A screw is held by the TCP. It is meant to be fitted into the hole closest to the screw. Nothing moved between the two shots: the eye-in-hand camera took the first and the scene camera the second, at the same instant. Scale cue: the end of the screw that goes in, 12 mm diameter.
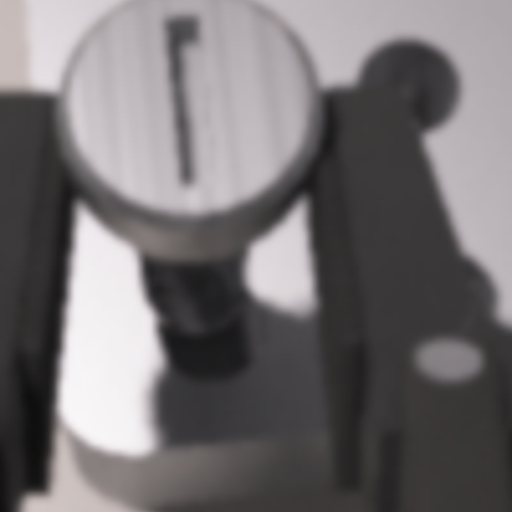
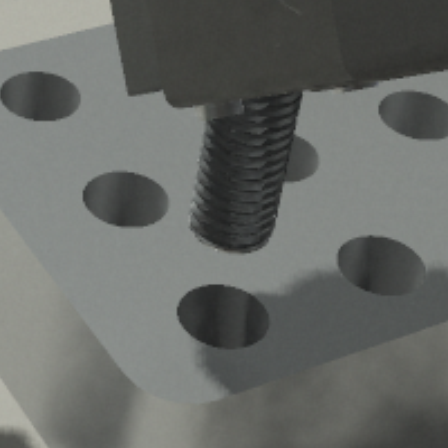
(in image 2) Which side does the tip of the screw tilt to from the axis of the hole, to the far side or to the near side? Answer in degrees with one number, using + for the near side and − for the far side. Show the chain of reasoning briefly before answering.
If it were straight, the screw would be seen about 50° from end-on
It's seen about 50° from end-on
Its back end leans 50 - 50 = 0°
Answer: 0

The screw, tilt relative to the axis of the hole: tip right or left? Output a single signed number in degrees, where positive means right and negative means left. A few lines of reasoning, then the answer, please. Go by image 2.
Tip at (230,227)
20 mm back along its center line: (252,112)
If it were straight, that would be at (252,111)
The difference has a component of 0.1 px right
At about 7.76 px/mm, that's 0.1 / 7.76 = 0.0 mm
Its back end leans asin(0.0 / 20) = 0° that way
Answer: 0

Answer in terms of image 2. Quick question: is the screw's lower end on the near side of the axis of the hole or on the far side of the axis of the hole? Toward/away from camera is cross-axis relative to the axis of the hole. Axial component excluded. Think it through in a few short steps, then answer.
Image 2: tip at (230,227), hole at (223,316)
Image 1: tip at (194,282), hole at (210,326)
Let g be the gap along the axis, d the offset away from image 2's camera, and s the offset to the right in image 2
s ≈ -1.5 mm
In image 2 it looks 12.0 mm out along the axis: 0.74 g + 0.68 d = 12.0
In image 1 it looks -1.9 mm across the axis (right is positive): 0.55 d + 0.84 s = -1.9
Solving: g = 17.3 mm, d = -1.2 mm
Answer: near side

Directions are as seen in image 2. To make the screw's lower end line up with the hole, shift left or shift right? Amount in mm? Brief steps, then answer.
Tip at (230,227), hole at (223,316)
Gap along the axis ≈ 17.5 mm
Pushed straight in, it lands at (212,319)
Its miss has a component of 10.3 px left
Scale that way ≈ 7.07 px/mm
Offset = 10.3 / 7.07 = 1.5 mm
Answer: 1.5 mm right
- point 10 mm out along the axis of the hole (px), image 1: (210,301)
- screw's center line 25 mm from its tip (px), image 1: (192,206)
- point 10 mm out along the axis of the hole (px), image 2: (233,264)
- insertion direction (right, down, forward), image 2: [-0.07, 0.77, 0.64]
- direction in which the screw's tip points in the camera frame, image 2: [-0.07, 0.76, 0.64]
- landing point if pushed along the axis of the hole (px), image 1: (194,327)

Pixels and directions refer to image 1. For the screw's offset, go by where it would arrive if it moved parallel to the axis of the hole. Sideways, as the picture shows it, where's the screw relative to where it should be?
Too far left

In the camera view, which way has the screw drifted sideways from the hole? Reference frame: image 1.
To the left
